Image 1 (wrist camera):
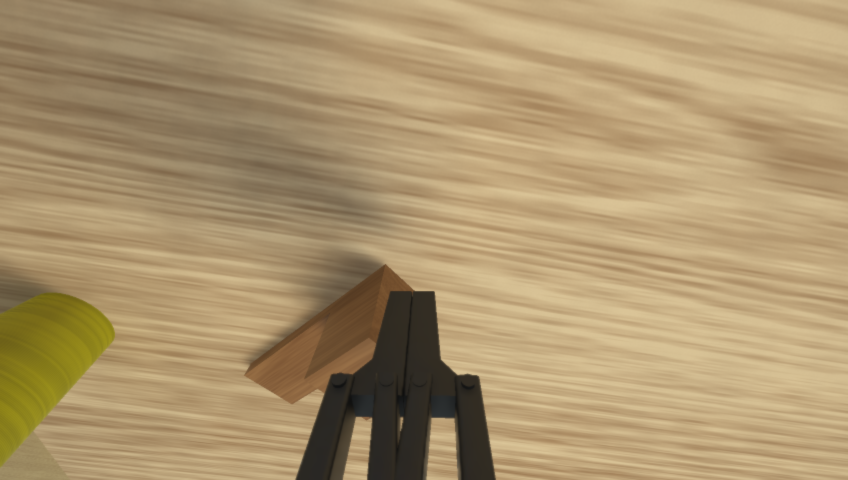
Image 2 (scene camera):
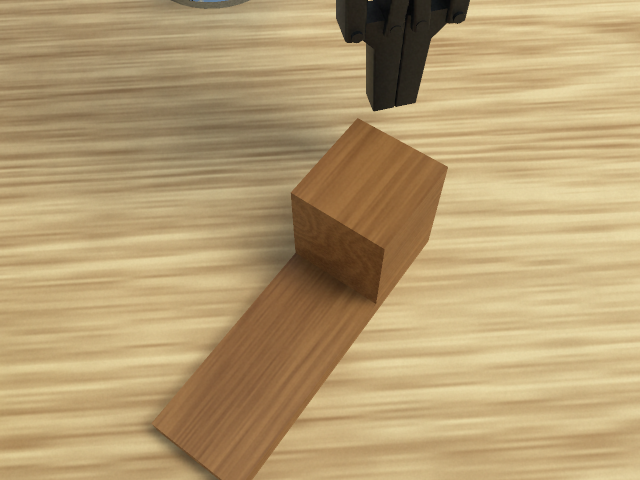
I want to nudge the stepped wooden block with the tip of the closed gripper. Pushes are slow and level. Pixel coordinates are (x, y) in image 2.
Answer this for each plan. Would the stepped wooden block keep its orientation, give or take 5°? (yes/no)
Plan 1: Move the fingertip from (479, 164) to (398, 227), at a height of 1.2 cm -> yes
